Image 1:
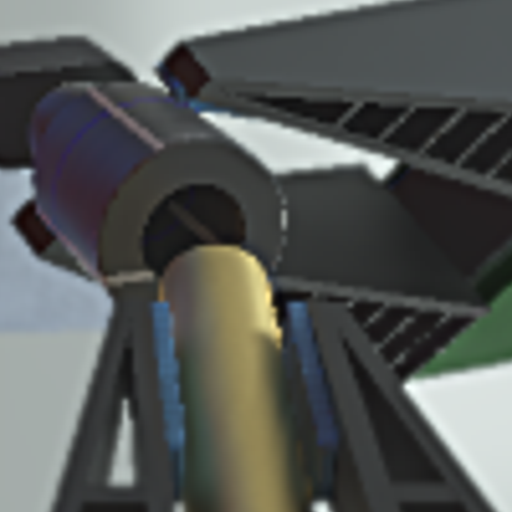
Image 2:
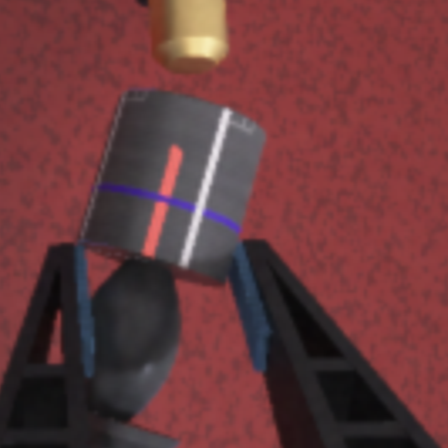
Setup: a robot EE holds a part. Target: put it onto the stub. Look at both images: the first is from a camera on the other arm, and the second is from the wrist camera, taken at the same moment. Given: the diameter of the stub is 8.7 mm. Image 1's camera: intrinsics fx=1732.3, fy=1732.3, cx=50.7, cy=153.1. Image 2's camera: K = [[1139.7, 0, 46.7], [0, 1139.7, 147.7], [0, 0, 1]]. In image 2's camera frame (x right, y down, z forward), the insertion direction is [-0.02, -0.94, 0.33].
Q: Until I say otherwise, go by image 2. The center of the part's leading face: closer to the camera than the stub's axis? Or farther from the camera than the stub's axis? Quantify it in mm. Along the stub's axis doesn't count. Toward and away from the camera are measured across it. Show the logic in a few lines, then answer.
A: Image 2: leading end at (192, 115), stub at (190, 65)
Image 1: leading end at (193, 237), stub at (211, 281)
Let g be the gap along the axis, d the offset away from image 2's camera, and s the offset to the right in image 2
s ≈ -0.2 mm
In image 2 it looks 5.6 mm out along the axis: 0.92 g + 0.39 d = 5.6
In image 1 it looks -0.9 mm across the axis (right is positive): -0.52 d + 0.85 s = -0.9
Solving: g = 5.5 mm, d = 1.4 mm
Answer: Farther, 1.4 mm

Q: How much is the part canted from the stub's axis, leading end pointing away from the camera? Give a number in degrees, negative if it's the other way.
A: -6
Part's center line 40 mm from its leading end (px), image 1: (44, 101)
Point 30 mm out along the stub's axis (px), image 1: (185, 115)
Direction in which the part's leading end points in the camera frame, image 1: [0.31, 0.31, -0.90]
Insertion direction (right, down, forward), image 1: [0.00, 0.46, -0.89]
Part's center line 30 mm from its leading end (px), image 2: (118, 374)
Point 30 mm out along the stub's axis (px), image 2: (208, 329)
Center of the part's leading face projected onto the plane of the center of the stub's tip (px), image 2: (189, 70)
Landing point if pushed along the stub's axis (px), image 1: (199, 271)
